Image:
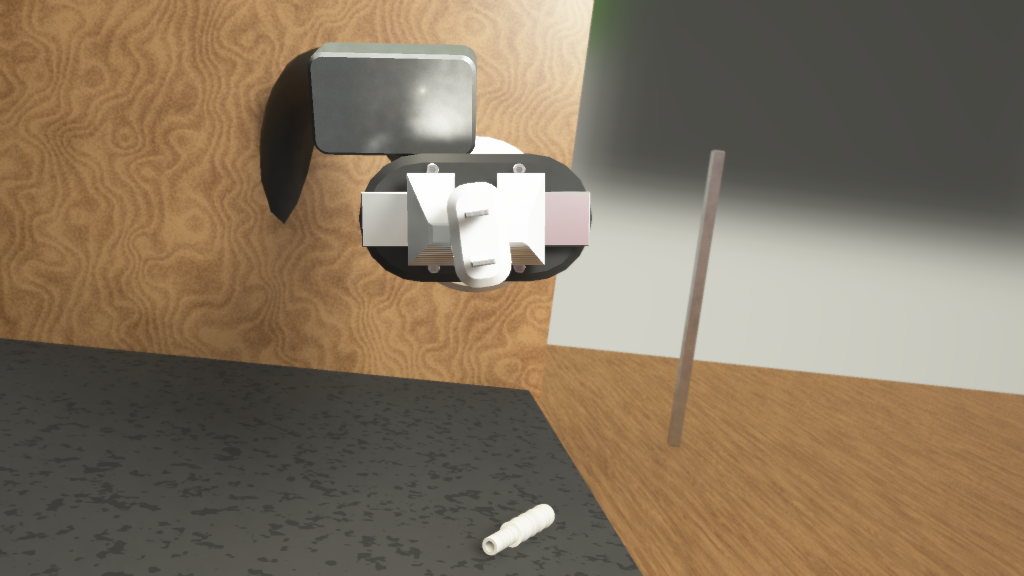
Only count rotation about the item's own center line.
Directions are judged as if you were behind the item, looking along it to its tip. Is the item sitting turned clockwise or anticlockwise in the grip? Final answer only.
clockwise

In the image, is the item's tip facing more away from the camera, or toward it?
toward
